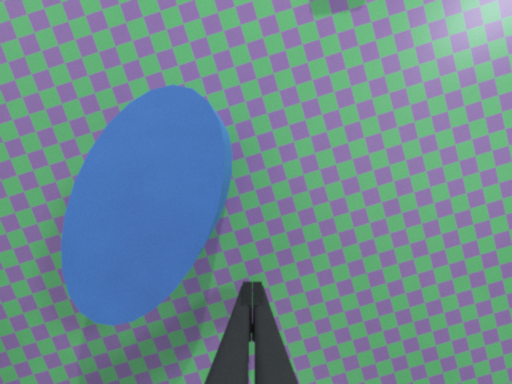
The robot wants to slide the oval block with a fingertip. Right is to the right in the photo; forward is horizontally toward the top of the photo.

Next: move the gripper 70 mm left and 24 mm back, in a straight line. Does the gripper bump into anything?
No
